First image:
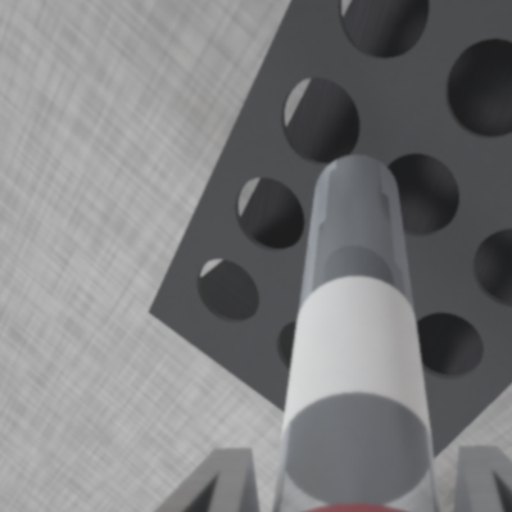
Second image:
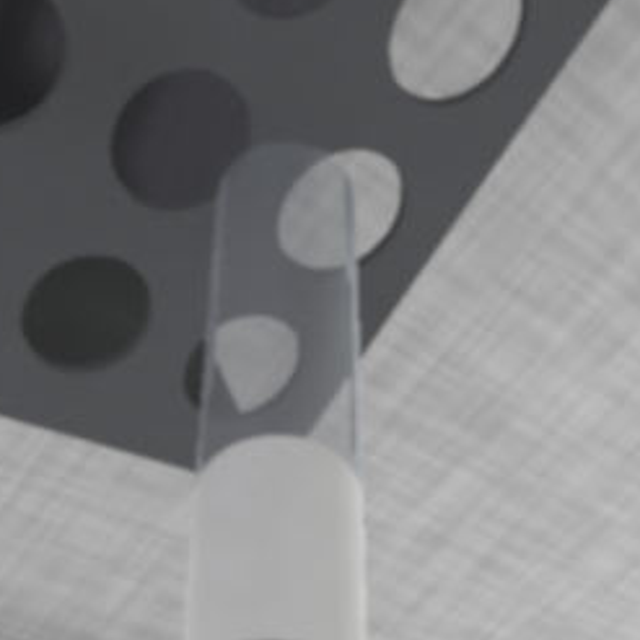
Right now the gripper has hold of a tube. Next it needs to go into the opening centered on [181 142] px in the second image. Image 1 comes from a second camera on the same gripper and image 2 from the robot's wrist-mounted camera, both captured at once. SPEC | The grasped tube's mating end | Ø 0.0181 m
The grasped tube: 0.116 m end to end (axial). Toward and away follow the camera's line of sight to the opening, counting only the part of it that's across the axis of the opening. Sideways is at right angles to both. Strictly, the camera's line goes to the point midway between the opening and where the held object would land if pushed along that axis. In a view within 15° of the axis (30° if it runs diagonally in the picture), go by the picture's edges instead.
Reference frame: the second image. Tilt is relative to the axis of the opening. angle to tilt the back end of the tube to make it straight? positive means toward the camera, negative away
-10°
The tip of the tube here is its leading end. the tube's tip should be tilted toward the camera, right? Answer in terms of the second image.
yes
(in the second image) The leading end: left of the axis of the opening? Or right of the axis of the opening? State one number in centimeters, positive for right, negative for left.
+0.8
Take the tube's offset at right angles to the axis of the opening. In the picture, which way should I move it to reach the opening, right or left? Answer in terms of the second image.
left
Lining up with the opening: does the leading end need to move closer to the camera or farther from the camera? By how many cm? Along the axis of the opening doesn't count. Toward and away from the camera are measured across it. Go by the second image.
0.8 cm closer
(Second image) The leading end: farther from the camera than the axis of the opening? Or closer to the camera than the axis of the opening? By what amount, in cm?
0.8 cm farther
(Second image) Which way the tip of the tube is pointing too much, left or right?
It points too much to the right.
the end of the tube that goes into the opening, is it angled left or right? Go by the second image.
right
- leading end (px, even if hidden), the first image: (356, 194)
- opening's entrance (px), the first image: (417, 196)
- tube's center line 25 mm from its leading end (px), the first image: (356, 241)
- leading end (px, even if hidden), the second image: (286, 203)
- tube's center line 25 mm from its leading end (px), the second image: (283, 319)
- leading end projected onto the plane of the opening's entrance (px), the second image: (257, 153)
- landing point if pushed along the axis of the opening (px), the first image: (373, 178)
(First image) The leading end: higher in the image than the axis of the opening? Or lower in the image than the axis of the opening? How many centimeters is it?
0.3 cm higher
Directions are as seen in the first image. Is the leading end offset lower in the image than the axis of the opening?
no
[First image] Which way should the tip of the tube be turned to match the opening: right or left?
Right
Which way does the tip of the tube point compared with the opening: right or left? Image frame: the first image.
Left
